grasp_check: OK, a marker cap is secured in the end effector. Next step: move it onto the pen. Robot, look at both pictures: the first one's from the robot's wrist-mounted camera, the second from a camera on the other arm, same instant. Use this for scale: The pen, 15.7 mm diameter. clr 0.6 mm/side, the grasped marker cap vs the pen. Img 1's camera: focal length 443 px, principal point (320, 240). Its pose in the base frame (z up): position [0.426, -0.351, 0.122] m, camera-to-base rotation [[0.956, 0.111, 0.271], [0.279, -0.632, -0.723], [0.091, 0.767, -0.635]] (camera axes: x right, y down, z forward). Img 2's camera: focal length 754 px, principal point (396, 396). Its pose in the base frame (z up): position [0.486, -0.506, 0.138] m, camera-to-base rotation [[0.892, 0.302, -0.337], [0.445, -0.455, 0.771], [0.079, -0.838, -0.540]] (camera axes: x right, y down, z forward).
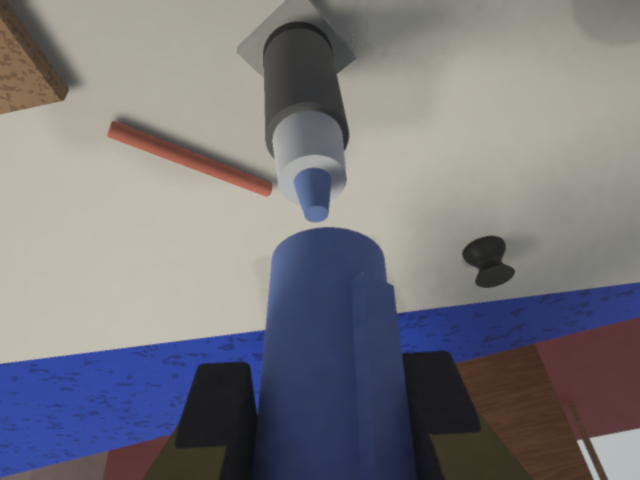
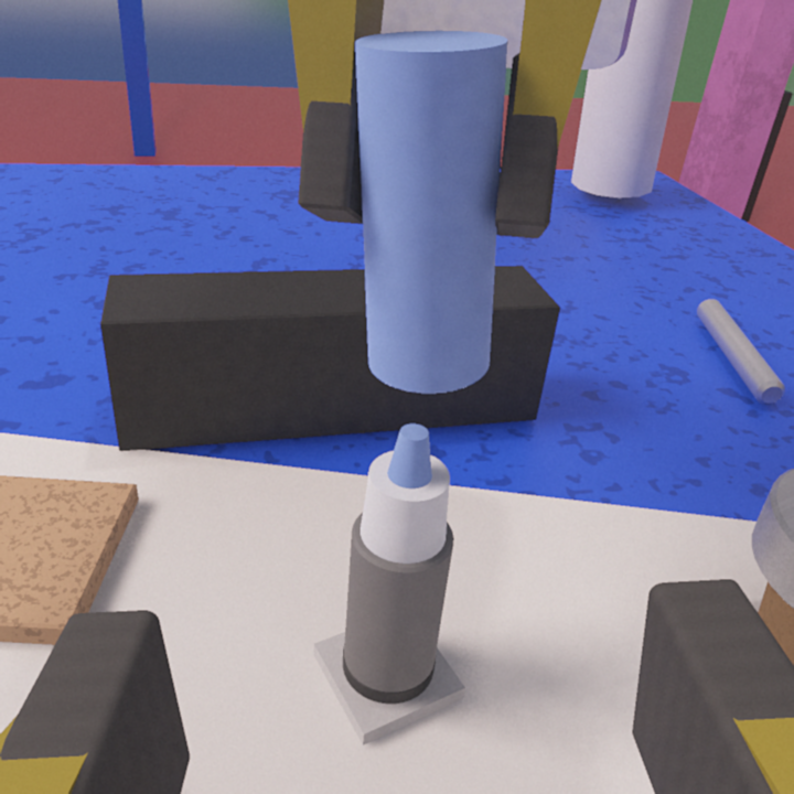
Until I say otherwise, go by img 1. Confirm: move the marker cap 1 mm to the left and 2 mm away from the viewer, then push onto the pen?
No. Tilt the marker cap's tail end 5.5° to the right, pivoting on its leading end. Then make that move, and slide it straight on.
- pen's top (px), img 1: (316, 214)
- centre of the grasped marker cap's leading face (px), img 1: (328, 262)
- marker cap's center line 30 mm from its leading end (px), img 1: (329, 451)
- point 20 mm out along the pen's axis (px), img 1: (326, 303)
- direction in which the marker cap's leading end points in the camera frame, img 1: [0.00, -0.78, 0.63]
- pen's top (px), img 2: (414, 432)
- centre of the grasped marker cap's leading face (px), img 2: (428, 362)
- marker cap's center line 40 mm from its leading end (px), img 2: (430, 99)
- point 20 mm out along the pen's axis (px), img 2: (426, 326)
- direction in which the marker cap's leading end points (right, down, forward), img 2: [0.02, 0.84, 0.54]
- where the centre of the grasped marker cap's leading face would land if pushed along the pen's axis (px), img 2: (421, 427)
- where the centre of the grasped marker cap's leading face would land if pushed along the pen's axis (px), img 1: (321, 208)
